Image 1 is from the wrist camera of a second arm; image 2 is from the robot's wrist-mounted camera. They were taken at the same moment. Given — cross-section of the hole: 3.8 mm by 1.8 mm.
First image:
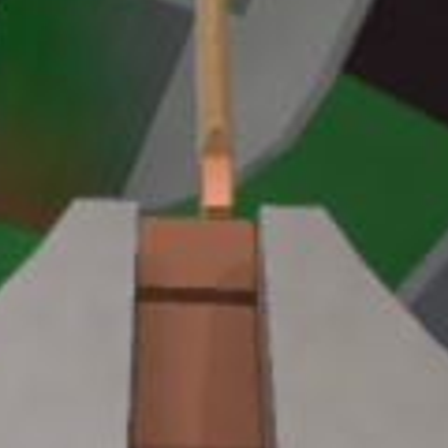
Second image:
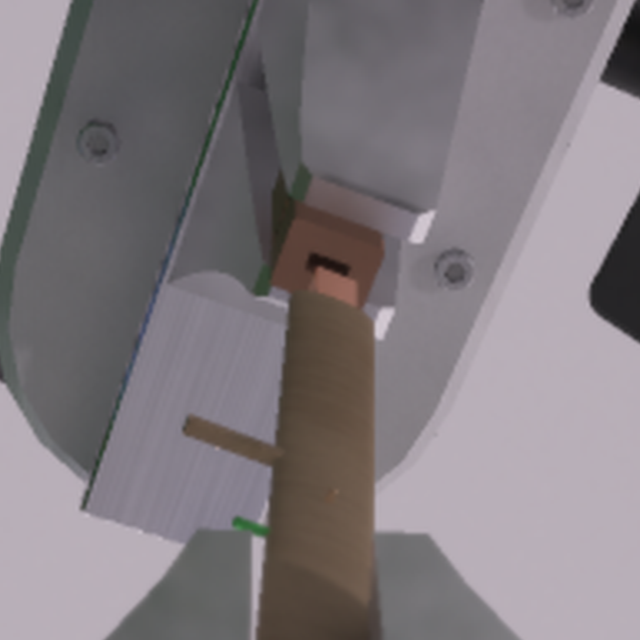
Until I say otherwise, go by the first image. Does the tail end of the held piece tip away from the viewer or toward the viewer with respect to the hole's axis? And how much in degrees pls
Away, 2°
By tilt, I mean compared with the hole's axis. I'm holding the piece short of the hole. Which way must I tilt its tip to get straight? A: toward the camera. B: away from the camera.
B
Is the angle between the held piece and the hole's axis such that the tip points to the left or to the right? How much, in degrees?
0°
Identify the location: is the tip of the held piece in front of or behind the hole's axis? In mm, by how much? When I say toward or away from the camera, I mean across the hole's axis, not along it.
Behind, 0.1 mm
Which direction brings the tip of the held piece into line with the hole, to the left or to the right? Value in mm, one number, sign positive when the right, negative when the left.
-1.4
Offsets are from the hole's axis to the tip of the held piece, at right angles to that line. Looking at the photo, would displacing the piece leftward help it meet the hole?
Yes
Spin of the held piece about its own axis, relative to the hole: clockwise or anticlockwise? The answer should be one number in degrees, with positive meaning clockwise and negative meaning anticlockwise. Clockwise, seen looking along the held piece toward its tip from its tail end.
1
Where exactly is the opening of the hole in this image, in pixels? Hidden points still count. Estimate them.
(193, 284)
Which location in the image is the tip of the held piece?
(216, 230)
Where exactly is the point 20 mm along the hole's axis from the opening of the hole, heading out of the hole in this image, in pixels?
(193, 125)
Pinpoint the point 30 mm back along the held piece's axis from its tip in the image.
(212, 37)
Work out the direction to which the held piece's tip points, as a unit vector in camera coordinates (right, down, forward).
[0.00, 0.56, -0.83]
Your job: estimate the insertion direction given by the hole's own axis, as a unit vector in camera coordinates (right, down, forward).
[0.00, 0.59, -0.81]
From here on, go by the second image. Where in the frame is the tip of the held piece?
(333, 281)
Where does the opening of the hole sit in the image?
(327, 267)
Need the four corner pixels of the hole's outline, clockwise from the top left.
(310, 251), (351, 265), (344, 284), (303, 269)
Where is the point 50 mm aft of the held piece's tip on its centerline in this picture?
(318, 568)
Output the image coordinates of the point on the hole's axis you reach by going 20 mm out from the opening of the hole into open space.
(331, 362)
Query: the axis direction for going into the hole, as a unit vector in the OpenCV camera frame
[-0.01, -0.59, 0.81]
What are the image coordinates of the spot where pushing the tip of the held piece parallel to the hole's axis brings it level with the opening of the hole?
(332, 253)
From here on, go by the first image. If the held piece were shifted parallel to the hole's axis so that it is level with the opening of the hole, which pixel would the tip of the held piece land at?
(217, 286)
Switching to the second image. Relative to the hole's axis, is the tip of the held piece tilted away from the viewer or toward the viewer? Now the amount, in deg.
Away, 1°
